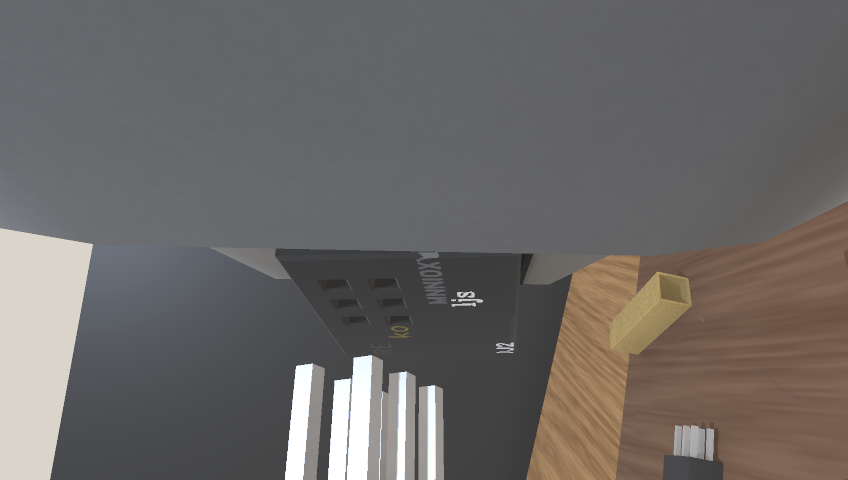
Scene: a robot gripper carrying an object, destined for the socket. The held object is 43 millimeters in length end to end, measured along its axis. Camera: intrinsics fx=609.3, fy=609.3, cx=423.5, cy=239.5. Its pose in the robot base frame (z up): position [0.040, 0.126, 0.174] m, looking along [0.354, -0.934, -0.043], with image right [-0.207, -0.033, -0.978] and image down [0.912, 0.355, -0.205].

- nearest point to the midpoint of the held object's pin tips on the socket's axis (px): [359, 416]
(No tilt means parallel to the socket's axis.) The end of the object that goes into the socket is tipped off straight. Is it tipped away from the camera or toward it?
toward
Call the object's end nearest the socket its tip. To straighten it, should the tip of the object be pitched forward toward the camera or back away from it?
The tip should be pitched back away from the camera.
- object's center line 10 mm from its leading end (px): [371, 462]
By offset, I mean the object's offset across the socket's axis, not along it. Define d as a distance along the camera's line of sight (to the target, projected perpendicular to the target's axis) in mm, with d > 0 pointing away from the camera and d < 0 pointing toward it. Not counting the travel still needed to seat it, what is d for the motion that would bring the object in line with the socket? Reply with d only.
22
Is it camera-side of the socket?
Yes.
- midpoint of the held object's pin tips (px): [374, 378]
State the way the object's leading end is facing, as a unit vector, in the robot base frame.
[-0.66, -0.73, 0.16]
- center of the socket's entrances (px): [369, 304]
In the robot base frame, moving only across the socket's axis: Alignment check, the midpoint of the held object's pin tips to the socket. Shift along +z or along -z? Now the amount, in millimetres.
+z, 1 mm
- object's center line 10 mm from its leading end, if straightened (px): [368, 461]
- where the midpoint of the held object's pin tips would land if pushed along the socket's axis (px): [384, 245]
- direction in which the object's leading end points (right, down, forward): [0.00, -0.90, 0.44]
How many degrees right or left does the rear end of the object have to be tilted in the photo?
1.9° left.
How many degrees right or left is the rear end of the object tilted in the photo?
1.9° right.
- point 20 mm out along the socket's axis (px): [359, 422]
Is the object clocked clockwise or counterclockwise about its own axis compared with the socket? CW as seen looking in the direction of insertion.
counterclockwise
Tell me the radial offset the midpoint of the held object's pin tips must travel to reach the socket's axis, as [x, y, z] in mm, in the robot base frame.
[17.2, -14.4, 0.8]
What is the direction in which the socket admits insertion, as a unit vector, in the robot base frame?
[-0.64, -0.76, 0.13]
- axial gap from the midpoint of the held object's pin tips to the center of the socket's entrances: 19 mm
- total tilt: 2.7°
